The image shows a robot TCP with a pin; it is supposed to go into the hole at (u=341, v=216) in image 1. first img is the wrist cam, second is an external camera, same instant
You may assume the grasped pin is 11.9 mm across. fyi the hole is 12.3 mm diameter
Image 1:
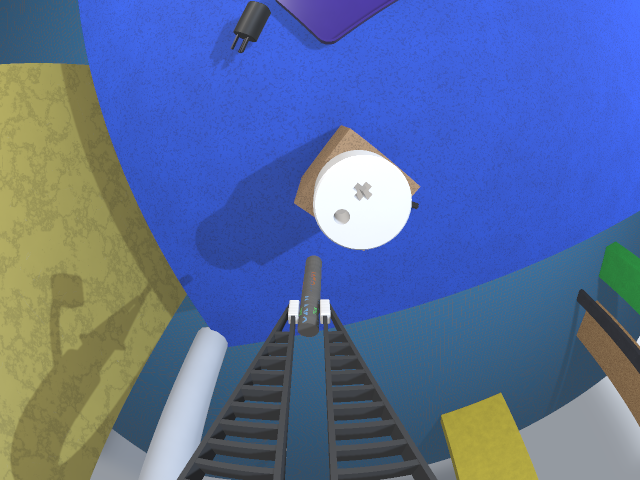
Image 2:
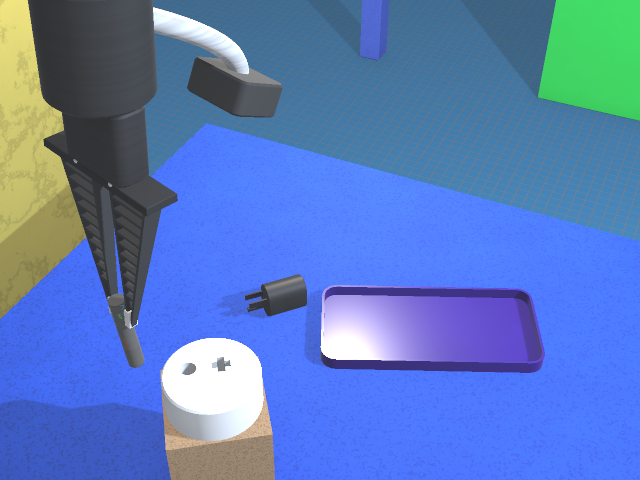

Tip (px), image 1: (313, 262)
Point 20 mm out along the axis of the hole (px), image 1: (343, 227)
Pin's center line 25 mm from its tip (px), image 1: (312, 283)
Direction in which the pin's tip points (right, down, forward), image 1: [0.03, -0.51, 0.86]
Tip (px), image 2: (136, 361)
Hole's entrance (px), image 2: (188, 368)
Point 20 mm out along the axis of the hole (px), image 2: (185, 350)
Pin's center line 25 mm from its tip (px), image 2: (129, 338)
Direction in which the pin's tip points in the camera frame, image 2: [0.07, 0.74, 0.67]
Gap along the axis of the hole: 16.3 mm
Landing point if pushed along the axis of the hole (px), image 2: (139, 376)
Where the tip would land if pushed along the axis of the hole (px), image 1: (314, 251)
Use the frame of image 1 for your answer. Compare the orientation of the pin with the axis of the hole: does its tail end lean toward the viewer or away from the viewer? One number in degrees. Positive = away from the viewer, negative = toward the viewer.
5
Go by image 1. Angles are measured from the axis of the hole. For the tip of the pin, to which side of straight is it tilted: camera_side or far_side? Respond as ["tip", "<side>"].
["tip", "camera_side"]
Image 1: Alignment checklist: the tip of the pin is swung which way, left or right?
right
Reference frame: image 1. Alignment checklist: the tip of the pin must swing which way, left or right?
left
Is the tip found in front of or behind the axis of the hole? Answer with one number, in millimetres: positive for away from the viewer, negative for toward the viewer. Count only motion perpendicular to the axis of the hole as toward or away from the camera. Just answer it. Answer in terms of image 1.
28.1
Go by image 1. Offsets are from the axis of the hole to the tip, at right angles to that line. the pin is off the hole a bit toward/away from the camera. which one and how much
away, 28.1 mm
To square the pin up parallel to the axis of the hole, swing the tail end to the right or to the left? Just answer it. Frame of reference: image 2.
Right
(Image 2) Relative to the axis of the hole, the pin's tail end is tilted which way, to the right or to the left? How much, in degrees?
5° left
